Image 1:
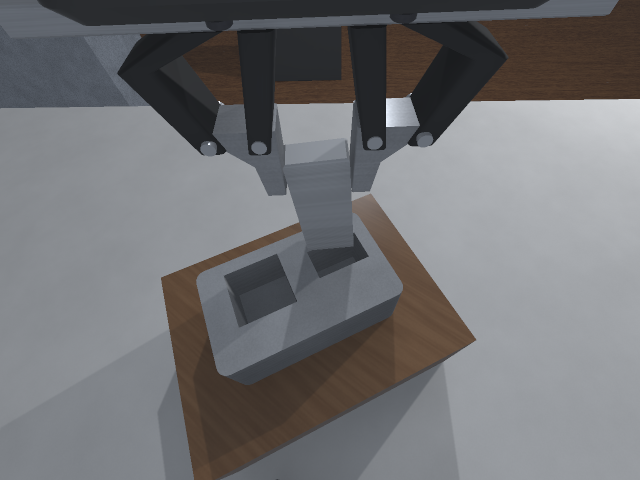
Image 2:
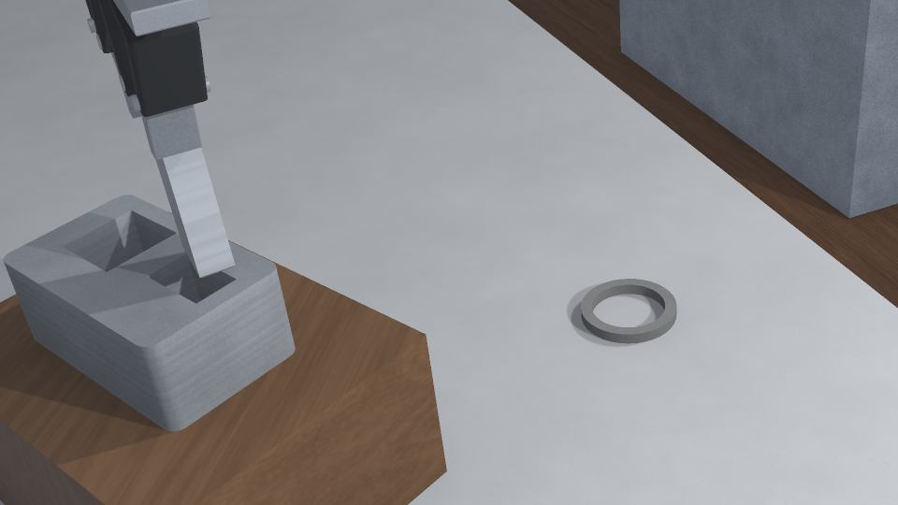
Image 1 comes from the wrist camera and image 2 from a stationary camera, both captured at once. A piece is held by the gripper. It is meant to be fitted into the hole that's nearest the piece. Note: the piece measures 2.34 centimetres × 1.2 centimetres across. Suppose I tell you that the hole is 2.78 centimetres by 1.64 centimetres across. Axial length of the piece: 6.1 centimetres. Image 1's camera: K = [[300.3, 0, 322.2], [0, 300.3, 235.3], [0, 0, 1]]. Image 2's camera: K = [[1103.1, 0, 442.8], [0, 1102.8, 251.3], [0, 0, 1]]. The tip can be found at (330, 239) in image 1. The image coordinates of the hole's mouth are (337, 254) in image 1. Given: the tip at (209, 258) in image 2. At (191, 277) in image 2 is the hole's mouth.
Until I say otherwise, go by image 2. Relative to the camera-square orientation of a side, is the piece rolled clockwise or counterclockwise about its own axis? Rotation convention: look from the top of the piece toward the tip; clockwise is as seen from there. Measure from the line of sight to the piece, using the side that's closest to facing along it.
Counterclockwise
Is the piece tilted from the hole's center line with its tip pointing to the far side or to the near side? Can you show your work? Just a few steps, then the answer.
Tip at (209, 258)
30 mm back along its center line: (185, 178)
If it were straight, that would be at (187, 180)
The difference has a component of 2.0 px to the far side
At about 1.41 px/mm, that's 2.0 / 1.41 = 1.4 mm
Its top leans asin(1.4 / 30) = 3° that way, so its tip points to the near side
So: Near side
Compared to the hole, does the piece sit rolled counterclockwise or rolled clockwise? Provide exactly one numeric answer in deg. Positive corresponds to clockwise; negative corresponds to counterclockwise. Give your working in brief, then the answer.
Across its tip, its midline runs from (194, 263) to (224, 253)
Matched to the hole, that would run from (197, 265) to (221, 251)
So it's rolled about 22° clockwise
So: 22
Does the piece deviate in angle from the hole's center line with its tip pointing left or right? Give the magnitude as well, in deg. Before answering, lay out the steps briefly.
Tip at (209, 258)
30 mm back along its center line: (185, 178)
If it were straight, that would be at (187, 180)
The difference has a component of 2.1 px left
At about 3.22 px/mm, that's 2.1 / 3.22 = 0.7 mm
Its top leans asin(0.7 / 30) = 1° that way, so its tip points right
So: Right, 1°
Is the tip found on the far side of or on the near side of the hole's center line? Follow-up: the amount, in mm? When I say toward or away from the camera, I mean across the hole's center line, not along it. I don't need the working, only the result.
Far side, 4.1 mm
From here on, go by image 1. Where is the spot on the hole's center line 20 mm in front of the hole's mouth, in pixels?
(336, 233)
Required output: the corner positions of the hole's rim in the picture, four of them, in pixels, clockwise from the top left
(307, 252), (354, 232), (369, 256), (319, 278)
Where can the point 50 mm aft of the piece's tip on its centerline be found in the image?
(319, 173)
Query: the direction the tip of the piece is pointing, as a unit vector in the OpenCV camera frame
[0.11, 0.52, 0.85]
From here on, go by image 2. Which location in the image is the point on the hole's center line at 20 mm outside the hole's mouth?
(176, 226)
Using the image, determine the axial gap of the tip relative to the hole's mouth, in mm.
2.7 mm
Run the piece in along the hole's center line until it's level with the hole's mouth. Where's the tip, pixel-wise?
(211, 265)
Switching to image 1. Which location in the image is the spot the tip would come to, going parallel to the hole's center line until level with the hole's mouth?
(330, 242)
